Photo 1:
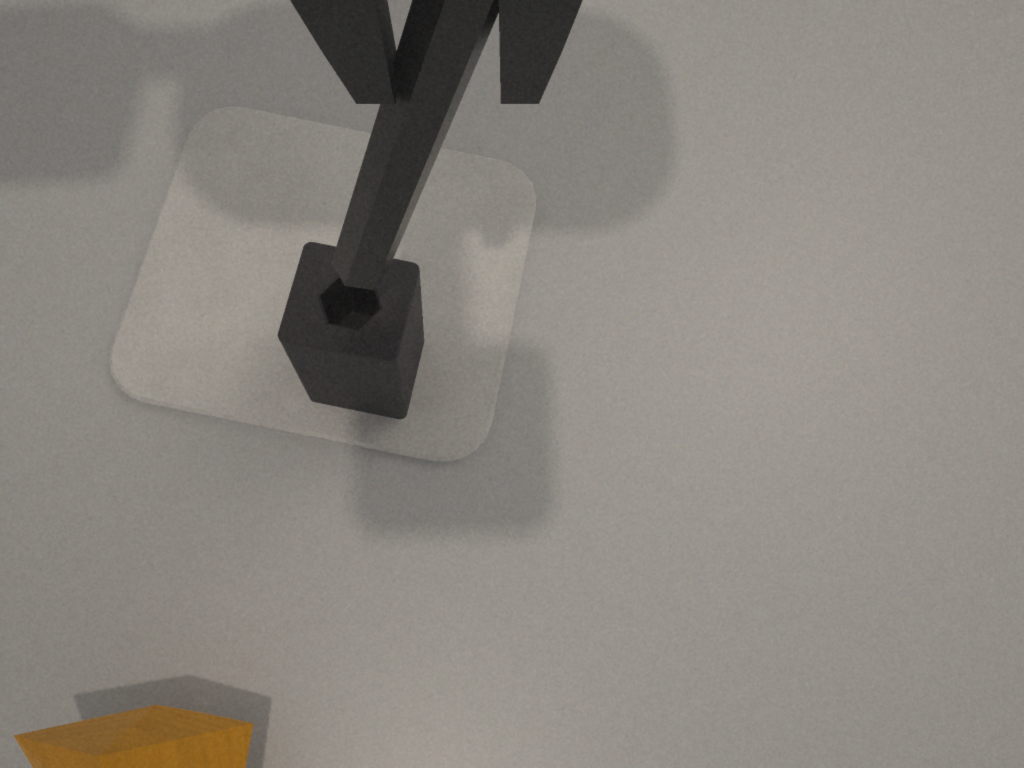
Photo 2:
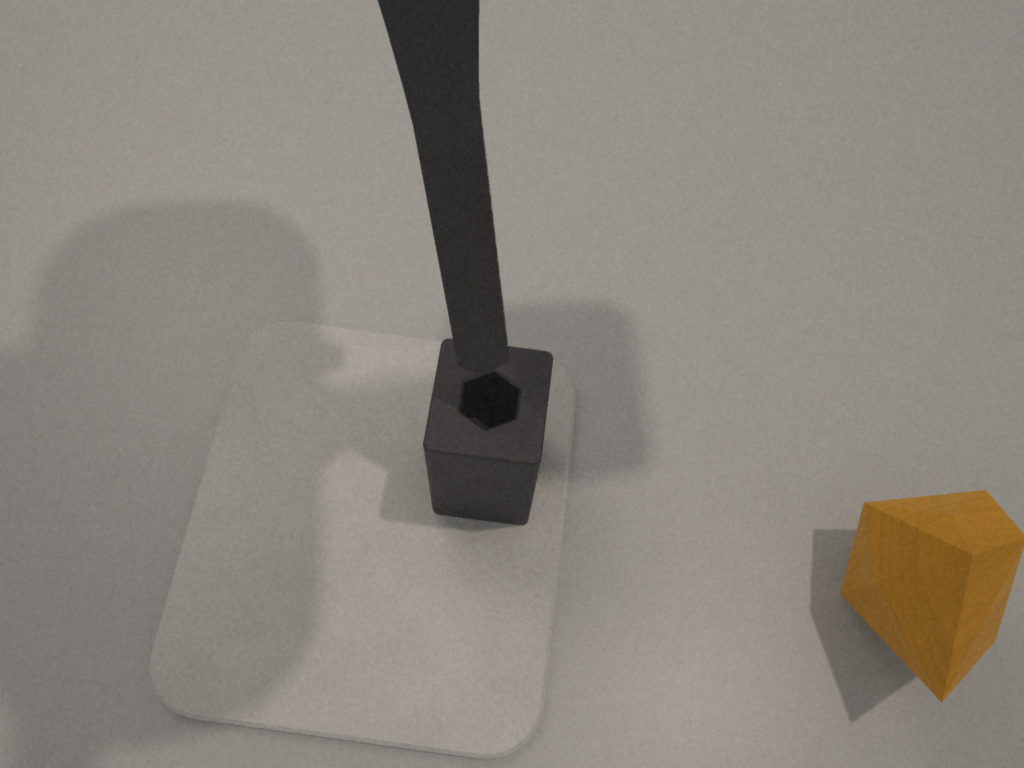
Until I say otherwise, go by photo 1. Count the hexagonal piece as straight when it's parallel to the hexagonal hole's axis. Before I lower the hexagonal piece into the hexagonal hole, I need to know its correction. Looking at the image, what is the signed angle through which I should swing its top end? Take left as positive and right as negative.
16°
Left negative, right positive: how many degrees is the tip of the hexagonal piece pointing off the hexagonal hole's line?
-16°
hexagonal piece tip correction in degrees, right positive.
16
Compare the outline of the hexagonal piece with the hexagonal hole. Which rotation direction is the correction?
Clockwise
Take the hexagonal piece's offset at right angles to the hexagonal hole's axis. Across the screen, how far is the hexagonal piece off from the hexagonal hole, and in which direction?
3.4 mm to the right
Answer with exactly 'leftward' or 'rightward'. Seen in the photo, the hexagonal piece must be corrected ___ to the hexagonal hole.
leftward
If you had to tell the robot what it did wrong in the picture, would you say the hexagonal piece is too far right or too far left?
I'd say it's too far right.
